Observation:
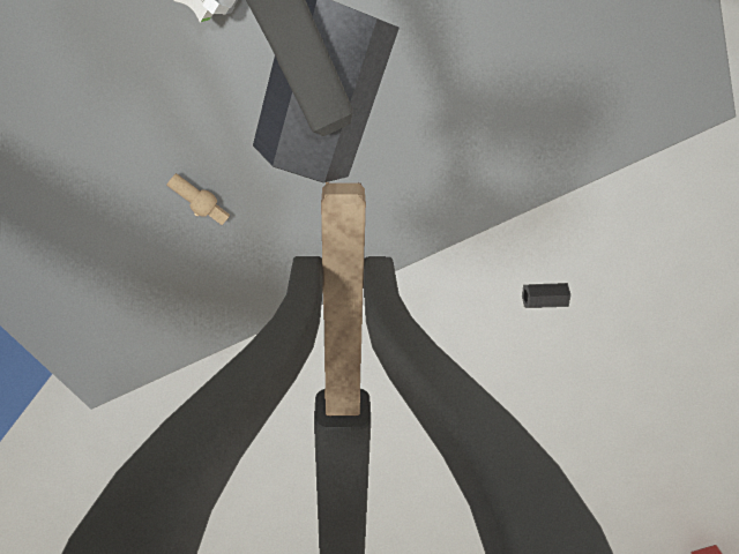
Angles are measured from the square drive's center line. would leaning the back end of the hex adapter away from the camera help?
no

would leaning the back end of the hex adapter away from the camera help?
no

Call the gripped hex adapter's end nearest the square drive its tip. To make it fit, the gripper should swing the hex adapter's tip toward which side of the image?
Right

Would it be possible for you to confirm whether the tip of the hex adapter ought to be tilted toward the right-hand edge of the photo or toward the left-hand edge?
It ought to be tilted toward the right-hand edge.

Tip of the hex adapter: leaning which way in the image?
Left

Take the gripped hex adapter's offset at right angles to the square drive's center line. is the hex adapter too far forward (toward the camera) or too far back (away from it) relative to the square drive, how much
too far back, 6.5 mm

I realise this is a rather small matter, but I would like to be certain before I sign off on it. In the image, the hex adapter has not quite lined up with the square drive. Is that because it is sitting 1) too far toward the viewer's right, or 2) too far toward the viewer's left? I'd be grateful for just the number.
2
